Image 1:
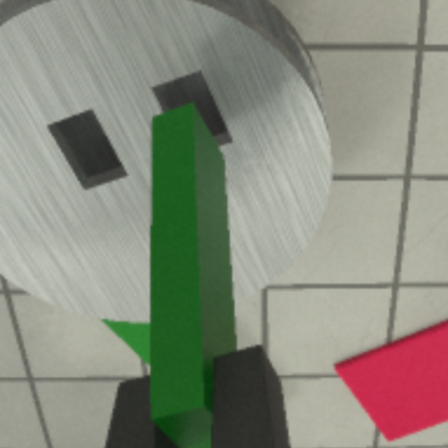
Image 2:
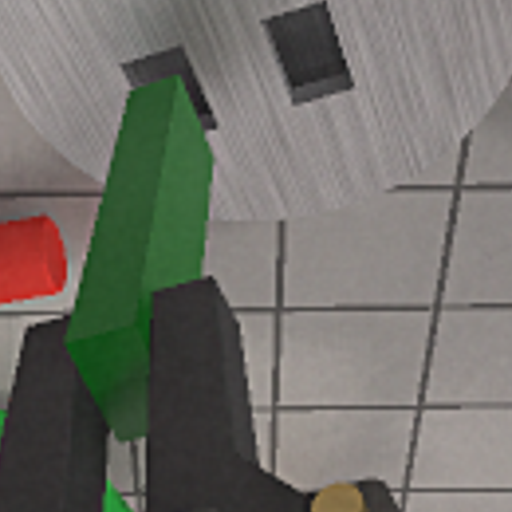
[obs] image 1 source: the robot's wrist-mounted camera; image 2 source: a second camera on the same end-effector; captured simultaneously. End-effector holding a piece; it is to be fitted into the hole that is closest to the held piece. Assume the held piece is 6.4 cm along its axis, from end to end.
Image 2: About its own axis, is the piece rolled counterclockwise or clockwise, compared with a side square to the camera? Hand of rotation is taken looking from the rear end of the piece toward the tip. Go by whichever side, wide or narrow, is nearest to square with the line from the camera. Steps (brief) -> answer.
Across its tip, its midline runs from (147, 132) to (197, 116)
Square to the camera, that would run from (146, 119) to (198, 129)
So it's rolled about 31° counterclockwise
Final answer: counterclockwise
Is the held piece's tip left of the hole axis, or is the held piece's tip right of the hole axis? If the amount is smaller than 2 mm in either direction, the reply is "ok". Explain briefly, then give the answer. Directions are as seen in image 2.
Tip at (172, 124), hole at (170, 96)
Gap along the axis ≈ 7.6 mm
Pushed straight in, it lands at (173, 95)
Its miss has a component of 2.3 px right
Scale that way ≈ 6.21 px/mm
Offset = 2.3 / 6.21 = 0.4 mm
Final answer: ok
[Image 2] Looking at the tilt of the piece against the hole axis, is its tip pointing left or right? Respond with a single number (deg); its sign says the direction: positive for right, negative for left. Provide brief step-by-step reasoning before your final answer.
Tip at (172, 124)
50 mm back along its center line: (139, 313)
If it were straight, that would be at (166, 369)
The difference has a component of 28.3 px left
At about 8.13 px/mm, that's 28.3 / 8.13 = 3.5 mm
Its rear end leans asin(3.5 / 50) = 4° that way, so its tip points right
Final answer: 4
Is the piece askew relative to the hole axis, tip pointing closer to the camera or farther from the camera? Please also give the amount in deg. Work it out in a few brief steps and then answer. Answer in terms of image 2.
Tip at (172, 124)
50 mm back along its center line: (139, 313)
If it were straight, that would be at (166, 369)
The difference has a component of 50.2 px closer to the camera
At about 5.41 px/mm, that's 50.2 / 5.41 = 9.3 mm
Its rear end leans asin(9.3 / 50) = 11° that way, so its tip points farther from the camera
Final answer: farther, 11 degrees
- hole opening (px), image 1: (192, 115)
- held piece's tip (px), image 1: (188, 137)
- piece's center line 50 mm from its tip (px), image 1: (196, 358)
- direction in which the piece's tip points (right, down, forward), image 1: [-0.06, -0.81, 0.58]
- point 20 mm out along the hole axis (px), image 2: (168, 177)
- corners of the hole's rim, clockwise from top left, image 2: (119, 64), (181, 44), (219, 127), (160, 145)
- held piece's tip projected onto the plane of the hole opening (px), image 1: (191, 116)
